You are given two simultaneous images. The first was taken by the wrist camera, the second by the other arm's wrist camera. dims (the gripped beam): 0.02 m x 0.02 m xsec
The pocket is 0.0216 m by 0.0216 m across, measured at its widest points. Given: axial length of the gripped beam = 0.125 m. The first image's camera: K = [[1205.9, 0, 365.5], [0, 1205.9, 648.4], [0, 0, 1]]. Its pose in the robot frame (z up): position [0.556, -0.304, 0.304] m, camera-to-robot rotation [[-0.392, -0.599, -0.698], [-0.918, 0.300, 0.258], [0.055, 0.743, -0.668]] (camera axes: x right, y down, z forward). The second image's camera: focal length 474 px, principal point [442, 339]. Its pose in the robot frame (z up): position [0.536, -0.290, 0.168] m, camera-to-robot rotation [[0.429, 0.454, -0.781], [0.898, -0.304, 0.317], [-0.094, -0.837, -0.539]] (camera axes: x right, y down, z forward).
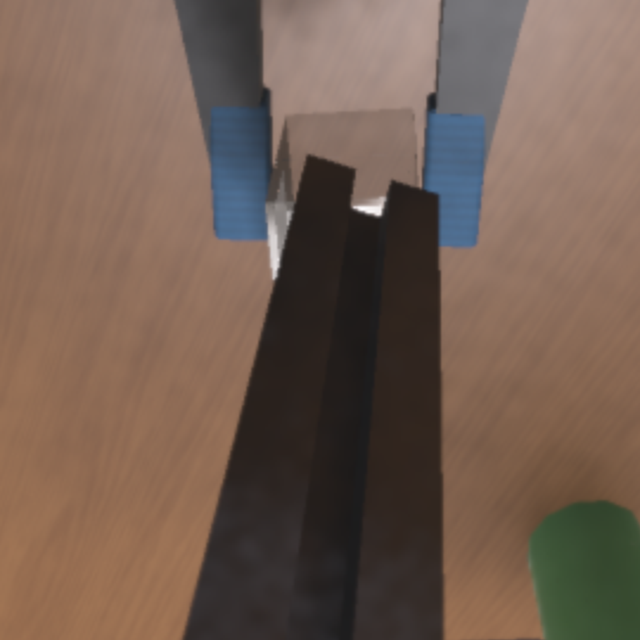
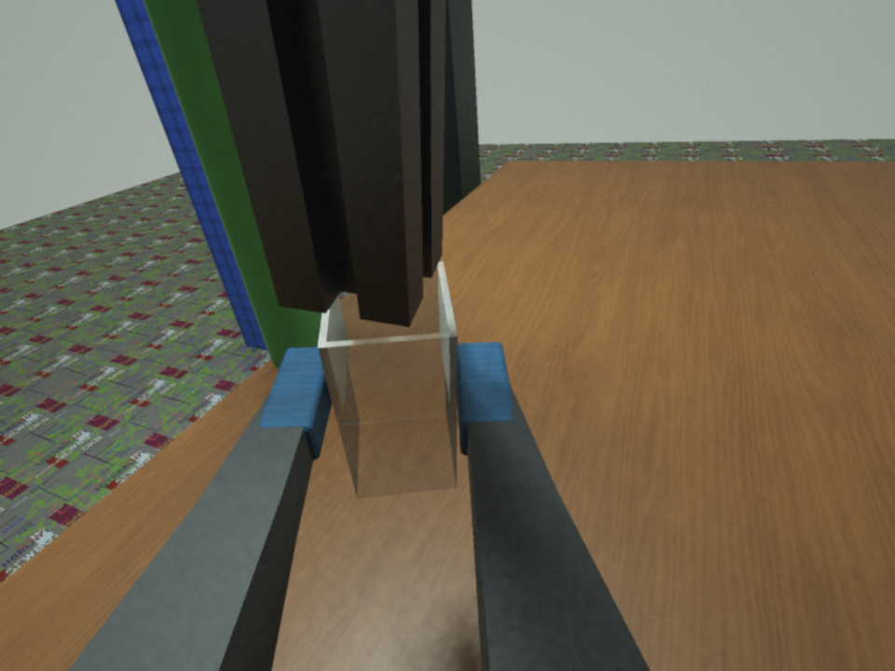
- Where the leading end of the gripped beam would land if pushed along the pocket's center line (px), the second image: [375, 335]

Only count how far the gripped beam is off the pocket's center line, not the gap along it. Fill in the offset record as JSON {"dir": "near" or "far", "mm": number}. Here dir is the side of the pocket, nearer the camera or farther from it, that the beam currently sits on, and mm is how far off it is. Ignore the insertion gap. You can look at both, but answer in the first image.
{"dir": "near", "mm": 10.3}

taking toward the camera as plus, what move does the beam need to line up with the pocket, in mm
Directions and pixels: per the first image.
-10.3 mm

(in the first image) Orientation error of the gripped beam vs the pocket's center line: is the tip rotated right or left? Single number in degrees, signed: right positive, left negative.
+2

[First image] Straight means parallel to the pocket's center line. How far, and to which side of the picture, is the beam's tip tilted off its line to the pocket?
2° to the right
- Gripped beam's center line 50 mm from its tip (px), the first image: [334, 395]
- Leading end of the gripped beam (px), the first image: [355, 239]
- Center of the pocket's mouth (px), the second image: [387, 300]
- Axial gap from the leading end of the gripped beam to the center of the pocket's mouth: 12.1 mm
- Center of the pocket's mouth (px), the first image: [346, 274]
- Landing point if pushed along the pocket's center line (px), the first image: [356, 211]
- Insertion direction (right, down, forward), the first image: [0.02, -0.63, 0.78]
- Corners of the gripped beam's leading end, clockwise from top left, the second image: [333, 240], [442, 254], [409, 327], [279, 306]

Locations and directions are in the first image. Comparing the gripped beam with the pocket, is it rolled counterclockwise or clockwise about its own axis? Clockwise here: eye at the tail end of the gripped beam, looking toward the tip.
Clockwise

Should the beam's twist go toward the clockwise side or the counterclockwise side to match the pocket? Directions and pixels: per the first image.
counterclockwise
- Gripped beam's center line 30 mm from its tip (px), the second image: [342, 65]
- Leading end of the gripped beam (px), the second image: [366, 278]

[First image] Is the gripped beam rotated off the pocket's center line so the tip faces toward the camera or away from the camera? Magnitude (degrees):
Toward, 1°

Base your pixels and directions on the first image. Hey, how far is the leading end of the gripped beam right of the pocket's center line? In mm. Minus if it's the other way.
+0.9
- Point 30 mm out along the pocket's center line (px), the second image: [368, 140]

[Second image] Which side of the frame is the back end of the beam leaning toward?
Right

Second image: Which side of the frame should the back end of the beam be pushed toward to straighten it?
Left

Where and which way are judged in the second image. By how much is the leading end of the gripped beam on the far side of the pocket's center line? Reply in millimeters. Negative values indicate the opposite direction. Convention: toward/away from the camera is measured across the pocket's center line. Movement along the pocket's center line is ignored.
-9.9

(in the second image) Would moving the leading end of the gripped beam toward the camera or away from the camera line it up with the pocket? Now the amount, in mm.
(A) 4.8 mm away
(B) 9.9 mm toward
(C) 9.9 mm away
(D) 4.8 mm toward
C
